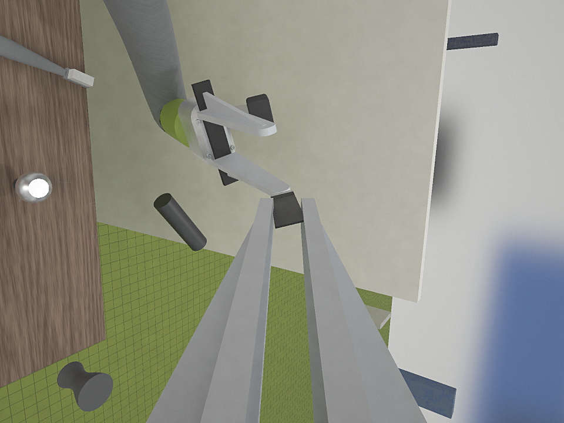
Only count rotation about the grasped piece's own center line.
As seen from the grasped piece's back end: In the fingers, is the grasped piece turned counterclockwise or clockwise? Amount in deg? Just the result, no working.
Counterclockwise, 13°
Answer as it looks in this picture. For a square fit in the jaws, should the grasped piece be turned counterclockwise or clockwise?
Clockwise
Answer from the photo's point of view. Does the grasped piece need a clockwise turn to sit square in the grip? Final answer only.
Yes
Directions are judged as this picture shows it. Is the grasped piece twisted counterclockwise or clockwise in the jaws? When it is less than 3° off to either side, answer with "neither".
Counterclockwise
